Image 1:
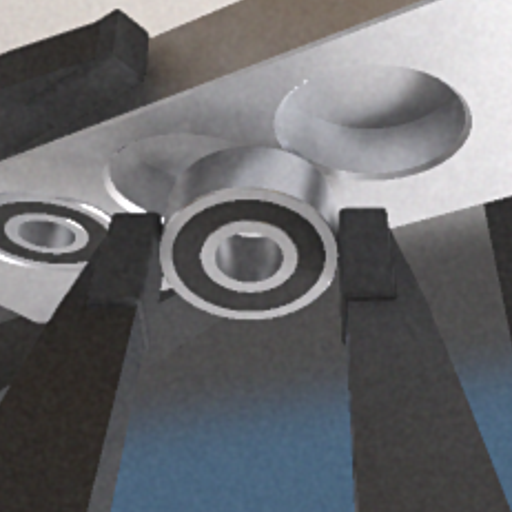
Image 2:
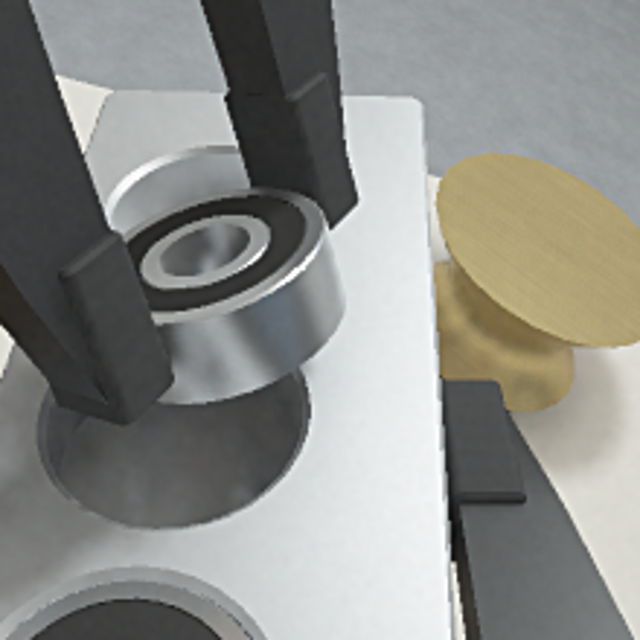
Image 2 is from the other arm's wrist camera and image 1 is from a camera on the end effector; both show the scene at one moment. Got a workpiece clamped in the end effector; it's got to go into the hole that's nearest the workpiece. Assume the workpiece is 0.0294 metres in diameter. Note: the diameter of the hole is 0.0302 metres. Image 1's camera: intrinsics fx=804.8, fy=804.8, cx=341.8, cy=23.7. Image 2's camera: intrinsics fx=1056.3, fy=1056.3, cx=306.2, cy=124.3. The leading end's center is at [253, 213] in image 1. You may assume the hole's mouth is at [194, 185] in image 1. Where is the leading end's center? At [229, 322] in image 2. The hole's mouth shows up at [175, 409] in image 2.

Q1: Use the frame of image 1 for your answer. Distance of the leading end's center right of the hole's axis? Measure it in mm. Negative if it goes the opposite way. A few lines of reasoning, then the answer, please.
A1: Leading end at [253, 213], hole at [194, 185]
Gap along the axis ≈ 5.3 mm
Pushed straight in, it lands at [255, 187]
Its miss has a component of 60.3 px right
Scale that way ≈ 5.64 px/mm
Offset = 60.3 / 5.64 = 10.7 mm
=> 10.7
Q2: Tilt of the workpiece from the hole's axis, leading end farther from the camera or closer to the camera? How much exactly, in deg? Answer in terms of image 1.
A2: 18° farther
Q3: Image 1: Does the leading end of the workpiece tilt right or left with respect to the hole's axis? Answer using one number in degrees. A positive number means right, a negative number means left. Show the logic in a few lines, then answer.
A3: Leading end at [253, 213]
10 mm back along its center line: [249, 255]
If it were straight, that would be at [248, 267]
The difference has a component of 0.8 px left
At about 6.09 px/mm, that's 0.8 / 6.09 = 0.1 mm
Its rear end leans asin(0.1 / 10) = 1° that way, so its leading end points right
=> 1
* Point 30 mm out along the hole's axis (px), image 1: [169, 356]
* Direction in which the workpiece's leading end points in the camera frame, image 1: [-0.04, -0.49, 0.87]
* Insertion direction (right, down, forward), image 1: [0.00, -0.73, 0.68]
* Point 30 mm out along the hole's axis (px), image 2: [151, 215]
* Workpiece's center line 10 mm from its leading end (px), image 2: [205, 253]
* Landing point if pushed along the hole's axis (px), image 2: [231, 352]
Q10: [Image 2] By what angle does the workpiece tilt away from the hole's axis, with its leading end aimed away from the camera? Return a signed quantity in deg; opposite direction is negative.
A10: -14
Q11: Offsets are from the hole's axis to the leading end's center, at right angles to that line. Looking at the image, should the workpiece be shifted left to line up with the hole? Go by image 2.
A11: Yes
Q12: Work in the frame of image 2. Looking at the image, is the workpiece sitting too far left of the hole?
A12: No
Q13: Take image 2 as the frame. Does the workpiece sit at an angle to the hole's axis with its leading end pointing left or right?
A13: Right
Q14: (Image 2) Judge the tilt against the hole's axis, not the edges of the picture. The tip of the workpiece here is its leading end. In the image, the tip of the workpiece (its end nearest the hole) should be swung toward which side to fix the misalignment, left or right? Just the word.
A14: left
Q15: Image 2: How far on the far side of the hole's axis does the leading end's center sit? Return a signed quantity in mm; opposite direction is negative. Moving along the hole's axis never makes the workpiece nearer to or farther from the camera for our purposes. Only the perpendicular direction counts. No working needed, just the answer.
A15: 7.9
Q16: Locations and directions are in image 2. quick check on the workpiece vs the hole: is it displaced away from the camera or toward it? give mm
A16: away from the camera, 7.9 mm
